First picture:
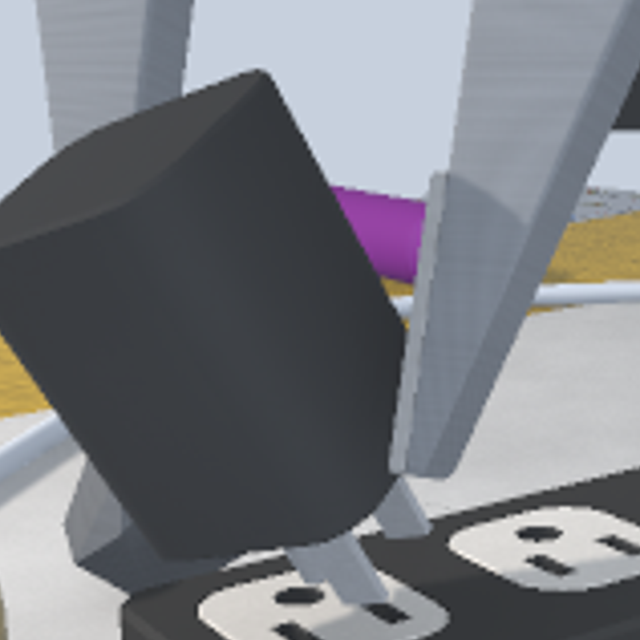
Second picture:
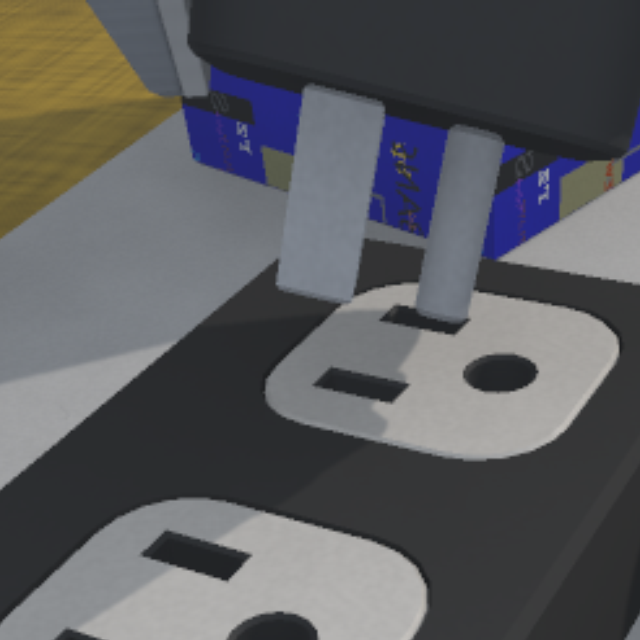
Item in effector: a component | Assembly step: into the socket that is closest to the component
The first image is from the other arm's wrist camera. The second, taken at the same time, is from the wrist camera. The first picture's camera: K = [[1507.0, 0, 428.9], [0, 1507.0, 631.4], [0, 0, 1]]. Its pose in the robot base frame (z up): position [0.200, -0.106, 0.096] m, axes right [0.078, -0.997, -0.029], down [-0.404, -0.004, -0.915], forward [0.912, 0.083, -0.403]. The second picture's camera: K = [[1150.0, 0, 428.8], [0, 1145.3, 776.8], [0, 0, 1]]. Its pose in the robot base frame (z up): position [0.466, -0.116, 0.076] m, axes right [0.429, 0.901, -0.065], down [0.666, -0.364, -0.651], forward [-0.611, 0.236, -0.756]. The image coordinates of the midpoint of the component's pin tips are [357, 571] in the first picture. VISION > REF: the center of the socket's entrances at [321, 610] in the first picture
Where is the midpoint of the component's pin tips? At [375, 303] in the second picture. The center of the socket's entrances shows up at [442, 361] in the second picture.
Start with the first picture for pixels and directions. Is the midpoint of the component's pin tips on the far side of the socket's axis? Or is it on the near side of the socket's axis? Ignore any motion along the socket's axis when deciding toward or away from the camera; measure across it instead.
Near side
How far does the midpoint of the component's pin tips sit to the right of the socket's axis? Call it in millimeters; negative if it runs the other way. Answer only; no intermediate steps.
4.9
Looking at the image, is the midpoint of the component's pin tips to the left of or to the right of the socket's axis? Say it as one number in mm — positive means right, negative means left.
4.9
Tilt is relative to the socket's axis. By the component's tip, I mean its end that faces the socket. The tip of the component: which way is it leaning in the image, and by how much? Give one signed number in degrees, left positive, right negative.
-25°
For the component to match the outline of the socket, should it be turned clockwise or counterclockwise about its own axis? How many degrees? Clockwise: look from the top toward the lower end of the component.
27 degrees clockwise
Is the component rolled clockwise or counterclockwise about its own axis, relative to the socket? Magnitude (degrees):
27 degrees counterclockwise
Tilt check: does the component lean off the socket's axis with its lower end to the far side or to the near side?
Far side
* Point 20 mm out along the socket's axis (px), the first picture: [312, 460]
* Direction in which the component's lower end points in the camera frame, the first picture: [0.44, 0.73, 0.52]
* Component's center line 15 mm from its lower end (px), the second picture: [409, 112]
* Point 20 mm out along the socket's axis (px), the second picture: [428, 128]
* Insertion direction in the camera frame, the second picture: [0.06, 0.65, 0.76]
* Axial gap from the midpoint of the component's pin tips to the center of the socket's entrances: 6.1 mm
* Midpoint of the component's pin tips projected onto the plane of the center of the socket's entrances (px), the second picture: [381, 366]
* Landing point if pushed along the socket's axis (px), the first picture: [360, 616]
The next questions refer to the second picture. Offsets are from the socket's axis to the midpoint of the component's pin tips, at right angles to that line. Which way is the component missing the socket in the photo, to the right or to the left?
It's missing it to the left.
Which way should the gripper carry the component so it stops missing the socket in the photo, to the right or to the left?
It should carry it to the right.
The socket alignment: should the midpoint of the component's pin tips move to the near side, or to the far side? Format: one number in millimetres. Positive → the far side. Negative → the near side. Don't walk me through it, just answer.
0.1
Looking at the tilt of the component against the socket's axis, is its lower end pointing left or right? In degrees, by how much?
17 degrees left
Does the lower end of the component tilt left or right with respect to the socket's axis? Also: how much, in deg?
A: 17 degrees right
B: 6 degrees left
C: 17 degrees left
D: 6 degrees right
C
